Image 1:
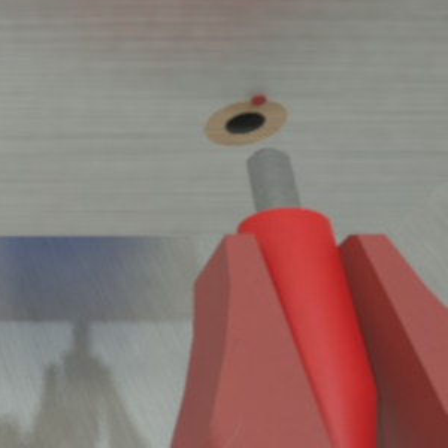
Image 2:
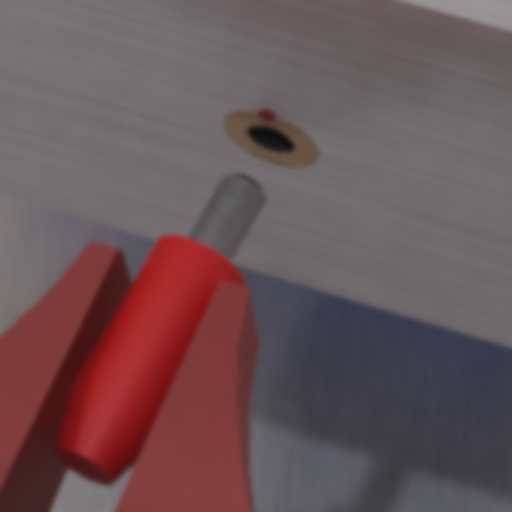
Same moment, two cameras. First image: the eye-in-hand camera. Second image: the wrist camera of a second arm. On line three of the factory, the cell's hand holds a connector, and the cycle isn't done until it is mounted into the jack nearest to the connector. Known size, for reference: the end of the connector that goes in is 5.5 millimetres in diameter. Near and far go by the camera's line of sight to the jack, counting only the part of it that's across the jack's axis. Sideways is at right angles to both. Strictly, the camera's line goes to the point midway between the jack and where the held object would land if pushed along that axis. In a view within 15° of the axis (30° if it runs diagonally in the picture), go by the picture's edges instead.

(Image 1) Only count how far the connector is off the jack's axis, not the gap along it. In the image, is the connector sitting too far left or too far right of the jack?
Right
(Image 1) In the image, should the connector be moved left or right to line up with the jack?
Left
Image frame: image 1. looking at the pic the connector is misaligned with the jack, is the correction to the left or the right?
to the left
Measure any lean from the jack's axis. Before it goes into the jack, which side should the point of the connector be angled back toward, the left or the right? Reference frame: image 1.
It should be angled back toward the left.
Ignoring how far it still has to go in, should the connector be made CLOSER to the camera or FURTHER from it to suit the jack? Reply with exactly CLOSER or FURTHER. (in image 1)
FURTHER
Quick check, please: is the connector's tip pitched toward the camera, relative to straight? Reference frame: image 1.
No
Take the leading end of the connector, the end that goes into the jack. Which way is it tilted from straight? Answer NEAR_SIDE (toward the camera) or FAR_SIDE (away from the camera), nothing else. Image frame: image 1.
FAR_SIDE
